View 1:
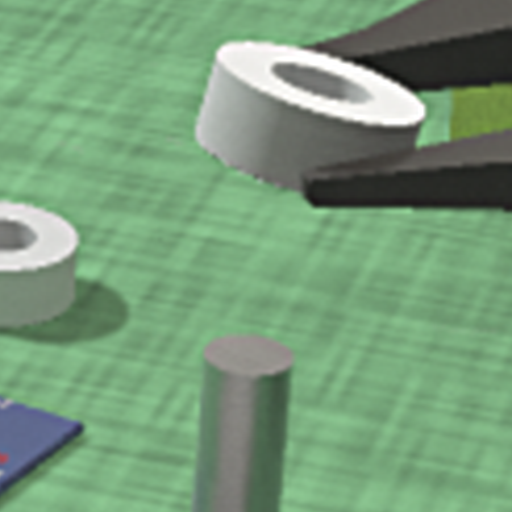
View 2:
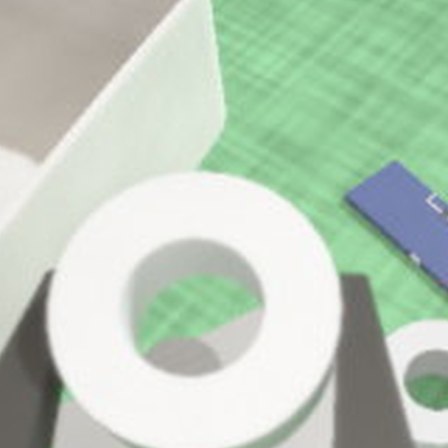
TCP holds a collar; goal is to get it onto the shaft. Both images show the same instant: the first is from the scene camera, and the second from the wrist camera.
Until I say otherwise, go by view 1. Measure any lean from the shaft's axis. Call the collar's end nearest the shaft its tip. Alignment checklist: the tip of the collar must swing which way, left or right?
right
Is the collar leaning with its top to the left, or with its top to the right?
Top to the right
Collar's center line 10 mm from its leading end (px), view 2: (194, 311)
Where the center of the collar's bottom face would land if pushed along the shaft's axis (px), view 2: (227, 430)
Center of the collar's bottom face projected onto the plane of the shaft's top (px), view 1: (283, 326)
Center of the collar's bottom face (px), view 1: (297, 162)
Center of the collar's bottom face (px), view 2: (203, 338)
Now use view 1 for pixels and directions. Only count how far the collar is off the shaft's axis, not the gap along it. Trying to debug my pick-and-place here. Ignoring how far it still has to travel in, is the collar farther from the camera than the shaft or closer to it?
Farther
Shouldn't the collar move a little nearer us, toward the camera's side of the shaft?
Yes
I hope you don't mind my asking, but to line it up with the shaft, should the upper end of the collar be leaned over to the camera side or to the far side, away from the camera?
Camera side
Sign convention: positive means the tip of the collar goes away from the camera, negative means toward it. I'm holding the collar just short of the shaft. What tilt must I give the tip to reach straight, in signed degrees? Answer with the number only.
8
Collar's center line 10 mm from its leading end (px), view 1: (317, 96)
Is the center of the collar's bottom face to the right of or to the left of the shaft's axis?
Right
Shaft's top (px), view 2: (178, 376)
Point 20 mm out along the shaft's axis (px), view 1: (259, 227)
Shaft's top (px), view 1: (249, 354)
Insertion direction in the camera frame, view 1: [-0.08, 0.88, 0.48]
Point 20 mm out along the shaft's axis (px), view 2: (154, 302)
